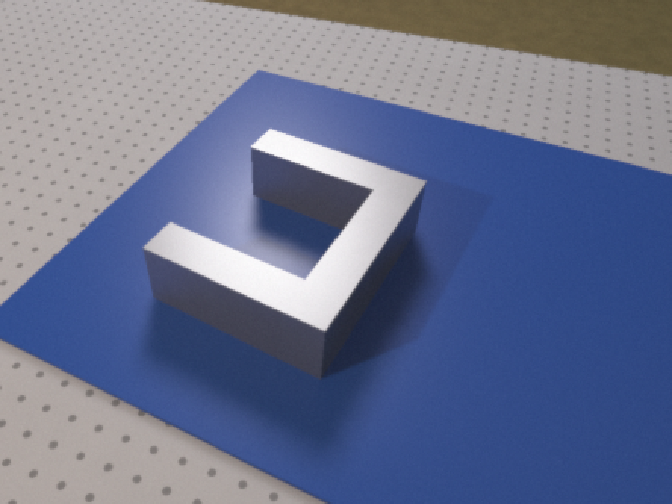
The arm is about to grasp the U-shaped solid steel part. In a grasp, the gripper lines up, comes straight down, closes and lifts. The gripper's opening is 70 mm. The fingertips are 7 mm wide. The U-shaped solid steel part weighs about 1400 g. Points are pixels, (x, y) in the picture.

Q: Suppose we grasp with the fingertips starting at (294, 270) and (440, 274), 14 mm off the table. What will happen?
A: It swings in the fingers, since they grip too far from its center of mass.
